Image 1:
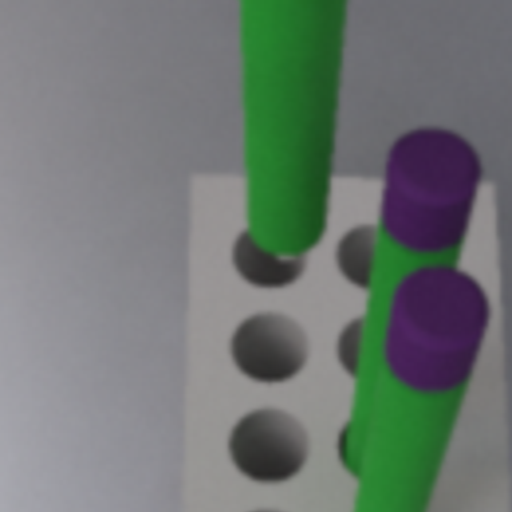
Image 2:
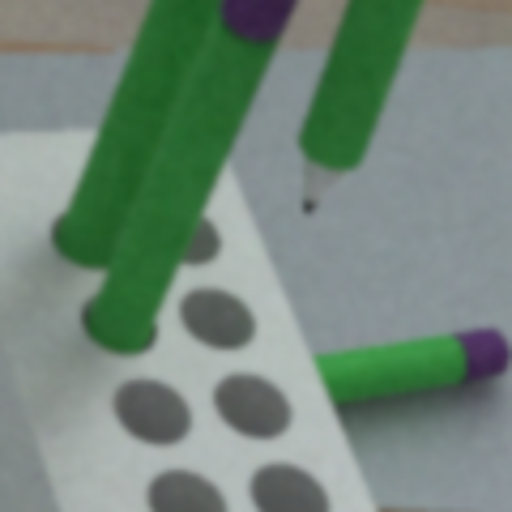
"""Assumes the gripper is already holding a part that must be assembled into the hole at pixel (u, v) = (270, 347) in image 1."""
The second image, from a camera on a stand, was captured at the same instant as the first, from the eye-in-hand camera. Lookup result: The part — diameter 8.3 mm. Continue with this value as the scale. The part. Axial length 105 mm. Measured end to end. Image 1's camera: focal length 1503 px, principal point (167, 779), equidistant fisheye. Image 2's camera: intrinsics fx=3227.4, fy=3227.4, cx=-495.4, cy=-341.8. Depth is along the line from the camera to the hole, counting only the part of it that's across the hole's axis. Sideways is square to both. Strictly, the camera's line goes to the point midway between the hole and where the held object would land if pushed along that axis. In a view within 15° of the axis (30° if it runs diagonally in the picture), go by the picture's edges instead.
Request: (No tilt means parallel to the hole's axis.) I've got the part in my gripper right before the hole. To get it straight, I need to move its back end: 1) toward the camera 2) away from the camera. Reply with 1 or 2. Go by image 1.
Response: 2

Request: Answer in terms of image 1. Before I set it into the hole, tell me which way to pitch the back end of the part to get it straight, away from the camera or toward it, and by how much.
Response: Away from the camera by 6°

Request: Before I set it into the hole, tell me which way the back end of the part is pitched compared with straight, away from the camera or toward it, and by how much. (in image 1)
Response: Toward the camera by 6°

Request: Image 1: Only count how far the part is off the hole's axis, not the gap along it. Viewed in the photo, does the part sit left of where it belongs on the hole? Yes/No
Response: No

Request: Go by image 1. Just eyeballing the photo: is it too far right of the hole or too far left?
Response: It's too far right.

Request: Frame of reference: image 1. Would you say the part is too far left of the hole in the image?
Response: No

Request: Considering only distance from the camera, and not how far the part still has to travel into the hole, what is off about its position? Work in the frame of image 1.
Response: It is too close to the camera

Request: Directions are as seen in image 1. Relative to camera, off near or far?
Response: Near
